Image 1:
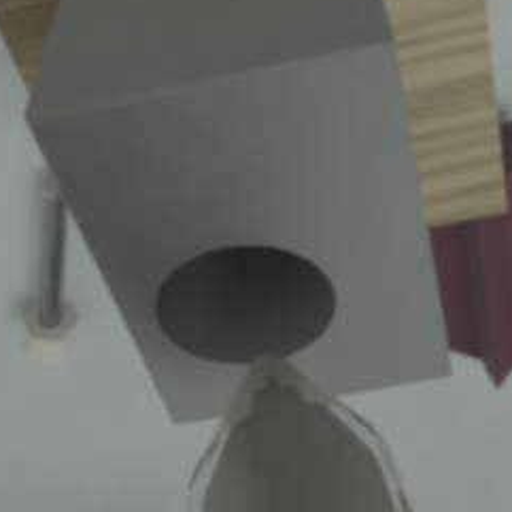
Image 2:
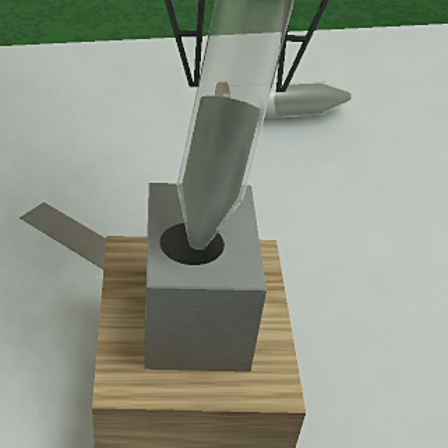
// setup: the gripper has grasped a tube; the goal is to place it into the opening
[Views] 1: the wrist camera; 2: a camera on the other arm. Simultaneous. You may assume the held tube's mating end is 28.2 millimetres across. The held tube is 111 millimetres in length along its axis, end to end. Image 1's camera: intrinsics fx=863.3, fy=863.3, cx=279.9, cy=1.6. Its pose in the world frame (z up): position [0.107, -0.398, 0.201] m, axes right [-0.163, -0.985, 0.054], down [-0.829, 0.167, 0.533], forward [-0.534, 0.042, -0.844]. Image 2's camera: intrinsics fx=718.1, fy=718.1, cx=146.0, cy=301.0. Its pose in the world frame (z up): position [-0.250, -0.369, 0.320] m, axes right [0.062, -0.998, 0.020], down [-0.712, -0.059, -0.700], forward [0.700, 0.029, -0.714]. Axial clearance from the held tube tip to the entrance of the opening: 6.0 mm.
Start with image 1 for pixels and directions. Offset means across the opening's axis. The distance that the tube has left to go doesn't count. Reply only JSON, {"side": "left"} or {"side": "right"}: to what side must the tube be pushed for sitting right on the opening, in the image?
{"side": "left"}
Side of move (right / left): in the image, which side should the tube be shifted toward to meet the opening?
Left
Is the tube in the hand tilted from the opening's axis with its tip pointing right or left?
left
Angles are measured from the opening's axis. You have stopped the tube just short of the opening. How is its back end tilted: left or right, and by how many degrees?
Right, 5°
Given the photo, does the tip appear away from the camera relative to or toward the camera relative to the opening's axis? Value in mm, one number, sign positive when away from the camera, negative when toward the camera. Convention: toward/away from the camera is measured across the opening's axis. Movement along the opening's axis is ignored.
8.5
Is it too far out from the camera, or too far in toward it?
Too far out from the camera, 8.5 mm.
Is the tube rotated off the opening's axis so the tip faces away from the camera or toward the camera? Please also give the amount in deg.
away, 19 deg
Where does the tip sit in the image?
[269, 373]
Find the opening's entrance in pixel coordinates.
[246, 308]
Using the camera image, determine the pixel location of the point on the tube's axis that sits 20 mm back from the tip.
[288, 466]
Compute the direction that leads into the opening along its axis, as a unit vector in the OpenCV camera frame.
[-0.05, -0.53, 0.84]
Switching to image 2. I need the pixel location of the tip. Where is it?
[197, 246]
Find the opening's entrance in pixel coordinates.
[192, 243]
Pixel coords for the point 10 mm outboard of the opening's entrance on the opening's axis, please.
[193, 225]
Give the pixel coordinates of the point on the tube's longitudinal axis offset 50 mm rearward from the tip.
[223, 133]
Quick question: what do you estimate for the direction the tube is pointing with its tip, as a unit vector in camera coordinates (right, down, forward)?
[-0.18, 0.87, 0.46]
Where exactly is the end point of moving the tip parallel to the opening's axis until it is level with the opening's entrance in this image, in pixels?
[196, 256]
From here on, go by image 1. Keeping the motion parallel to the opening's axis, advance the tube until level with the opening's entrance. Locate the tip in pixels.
[267, 340]
